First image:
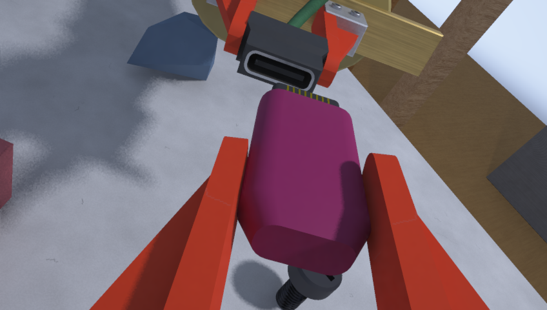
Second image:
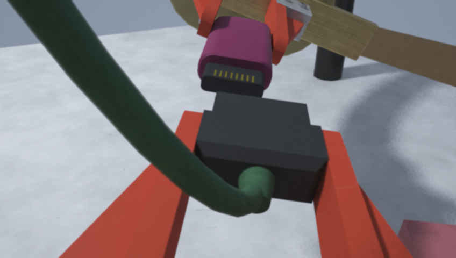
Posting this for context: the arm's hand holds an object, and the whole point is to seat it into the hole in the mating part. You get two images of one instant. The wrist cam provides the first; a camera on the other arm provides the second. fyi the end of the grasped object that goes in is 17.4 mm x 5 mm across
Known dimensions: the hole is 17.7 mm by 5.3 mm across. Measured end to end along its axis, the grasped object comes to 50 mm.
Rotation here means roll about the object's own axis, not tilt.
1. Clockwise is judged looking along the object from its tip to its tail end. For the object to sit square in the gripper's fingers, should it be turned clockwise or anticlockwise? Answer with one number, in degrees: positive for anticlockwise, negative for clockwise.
-12.4
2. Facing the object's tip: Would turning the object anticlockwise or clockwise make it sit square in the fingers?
Clockwise
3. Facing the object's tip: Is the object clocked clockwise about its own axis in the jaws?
No
